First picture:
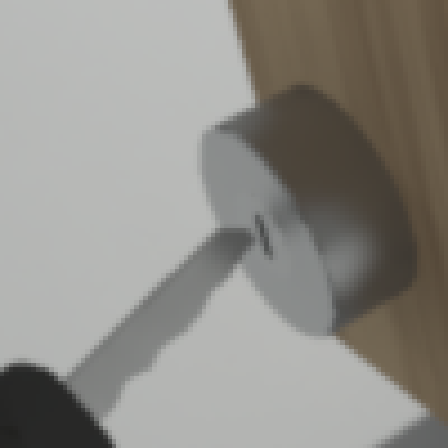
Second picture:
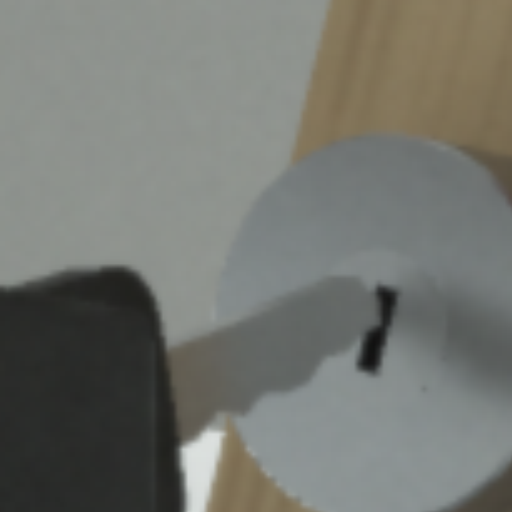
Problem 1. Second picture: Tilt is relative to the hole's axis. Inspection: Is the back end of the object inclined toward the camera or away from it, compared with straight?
The back end is inclined 7° toward the camera.
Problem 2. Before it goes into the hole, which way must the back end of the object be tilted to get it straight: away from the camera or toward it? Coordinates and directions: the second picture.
The back end must be tilted 7° away from the camera.
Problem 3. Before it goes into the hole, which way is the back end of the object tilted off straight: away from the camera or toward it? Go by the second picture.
The back end is tilted 7° toward the camera.
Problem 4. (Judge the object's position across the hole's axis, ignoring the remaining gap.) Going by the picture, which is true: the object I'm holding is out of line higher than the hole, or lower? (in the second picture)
higher
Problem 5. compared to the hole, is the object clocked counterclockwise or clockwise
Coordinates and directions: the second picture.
counterclockwise
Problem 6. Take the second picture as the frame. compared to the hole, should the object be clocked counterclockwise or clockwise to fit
clockwise
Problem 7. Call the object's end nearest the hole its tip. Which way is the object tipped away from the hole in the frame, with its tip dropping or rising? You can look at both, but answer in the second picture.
rising
